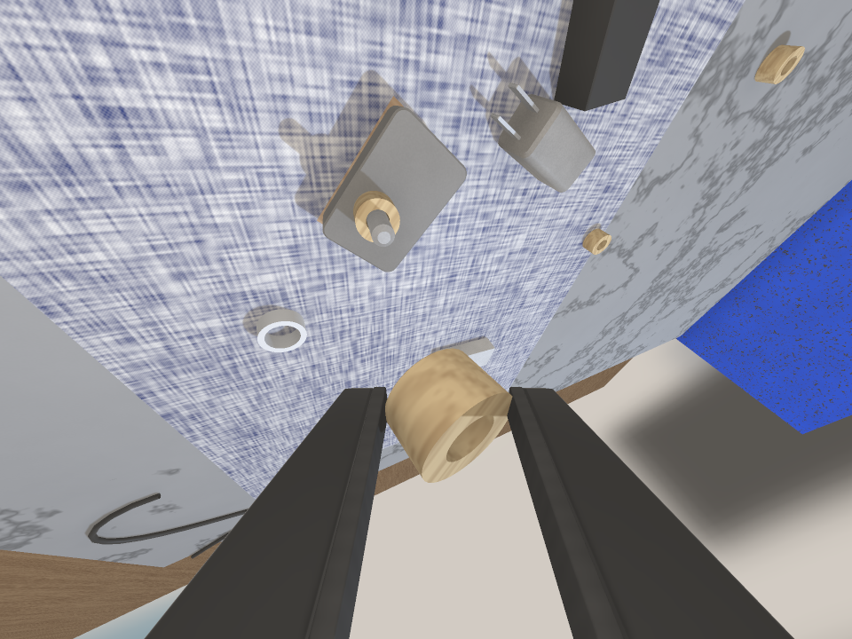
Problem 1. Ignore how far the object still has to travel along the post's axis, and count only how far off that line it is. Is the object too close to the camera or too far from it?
Too close
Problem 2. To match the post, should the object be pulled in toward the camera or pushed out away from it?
Pushed out
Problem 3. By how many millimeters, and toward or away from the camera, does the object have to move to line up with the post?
0.7 mm away from the camera.
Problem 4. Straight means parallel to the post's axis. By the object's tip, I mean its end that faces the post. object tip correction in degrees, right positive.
19
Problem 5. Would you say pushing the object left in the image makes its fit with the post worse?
Yes
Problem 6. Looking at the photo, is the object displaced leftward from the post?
Yes
